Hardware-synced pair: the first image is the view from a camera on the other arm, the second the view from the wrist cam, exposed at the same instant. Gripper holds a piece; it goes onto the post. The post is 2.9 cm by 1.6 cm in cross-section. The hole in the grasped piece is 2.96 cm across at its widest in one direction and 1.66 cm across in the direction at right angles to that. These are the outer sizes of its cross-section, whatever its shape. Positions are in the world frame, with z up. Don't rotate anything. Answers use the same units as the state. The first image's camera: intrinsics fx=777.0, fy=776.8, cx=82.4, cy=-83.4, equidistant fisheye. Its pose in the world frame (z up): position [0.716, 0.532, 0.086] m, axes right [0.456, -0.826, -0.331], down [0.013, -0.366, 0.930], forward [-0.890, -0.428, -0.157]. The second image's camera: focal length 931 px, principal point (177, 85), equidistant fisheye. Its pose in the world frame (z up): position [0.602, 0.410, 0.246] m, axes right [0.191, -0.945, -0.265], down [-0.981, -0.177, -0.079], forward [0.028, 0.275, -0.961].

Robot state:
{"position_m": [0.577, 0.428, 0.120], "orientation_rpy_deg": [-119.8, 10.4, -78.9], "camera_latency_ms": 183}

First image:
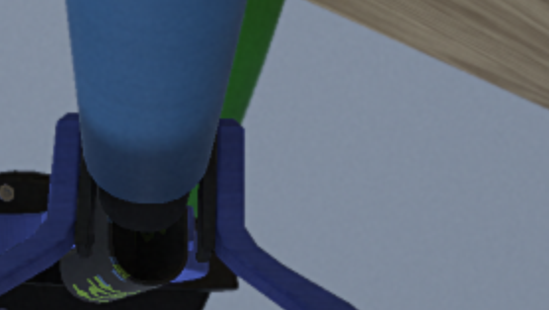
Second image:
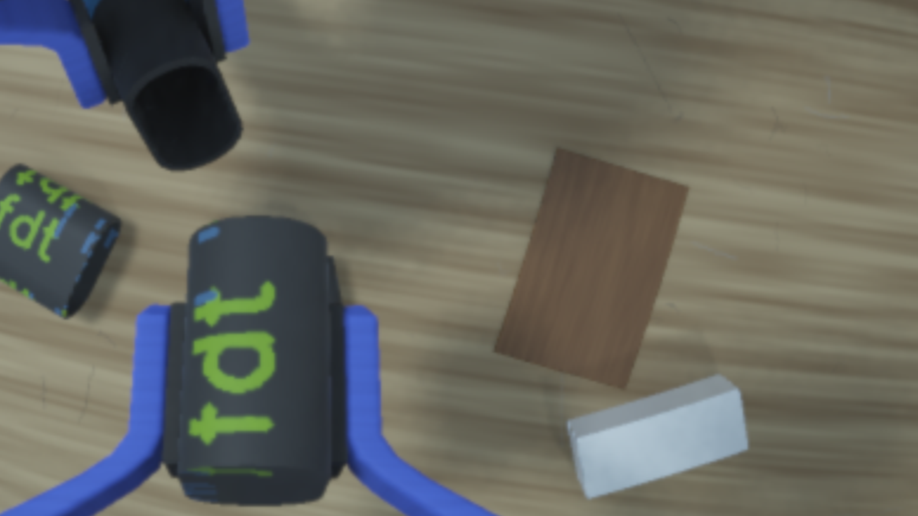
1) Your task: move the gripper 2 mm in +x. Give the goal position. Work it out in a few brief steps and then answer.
Now at [0.577, 0.428, 0.120]
Move by [0.002, 0.000, 0.000]
x: 0.577 + 0.002 = 0.579
y: 0.428 + 0.000 = 0.428
z: 0.120 + 0.000 = 0.120
Final answer: [0.579, 0.428, 0.120]
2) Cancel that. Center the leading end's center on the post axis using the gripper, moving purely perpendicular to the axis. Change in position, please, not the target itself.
[-0.001, 0.000, -0.001]
